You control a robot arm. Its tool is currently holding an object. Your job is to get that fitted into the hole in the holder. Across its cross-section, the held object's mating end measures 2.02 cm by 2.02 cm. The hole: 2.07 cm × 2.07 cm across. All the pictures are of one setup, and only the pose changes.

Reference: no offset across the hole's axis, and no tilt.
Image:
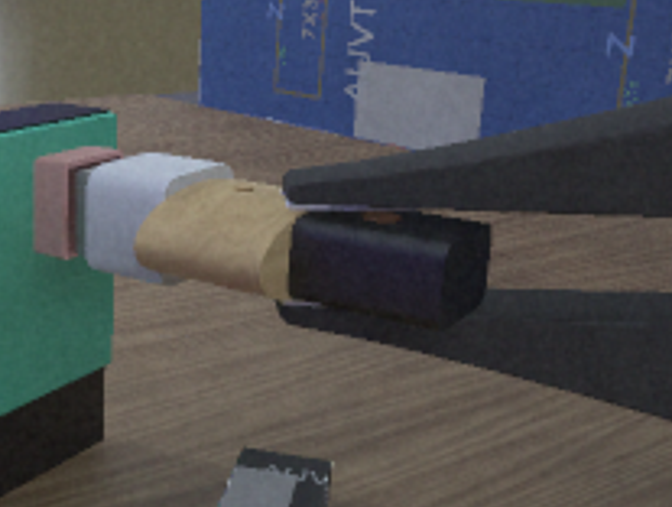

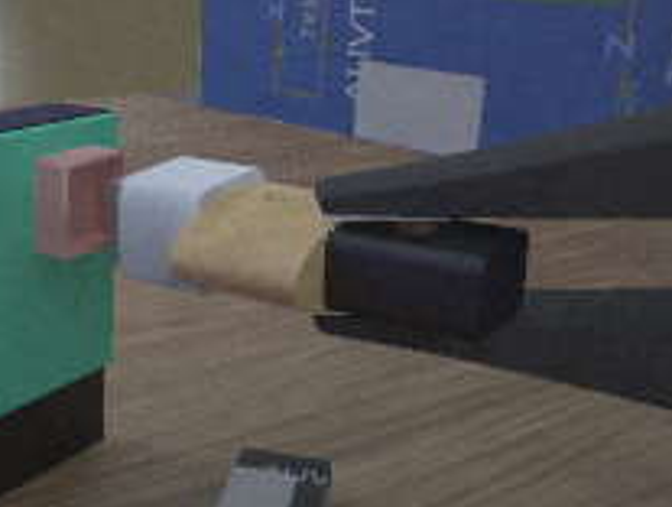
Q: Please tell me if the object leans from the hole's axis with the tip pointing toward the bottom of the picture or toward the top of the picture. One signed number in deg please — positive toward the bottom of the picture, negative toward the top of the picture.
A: 0

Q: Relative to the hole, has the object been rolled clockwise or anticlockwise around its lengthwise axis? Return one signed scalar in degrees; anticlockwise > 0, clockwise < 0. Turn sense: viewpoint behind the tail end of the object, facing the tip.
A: 4

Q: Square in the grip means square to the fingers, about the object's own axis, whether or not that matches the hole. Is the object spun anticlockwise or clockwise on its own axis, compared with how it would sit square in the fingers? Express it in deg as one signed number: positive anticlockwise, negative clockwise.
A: 1
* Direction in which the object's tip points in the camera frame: [-0.78, -0.18, 0.60]
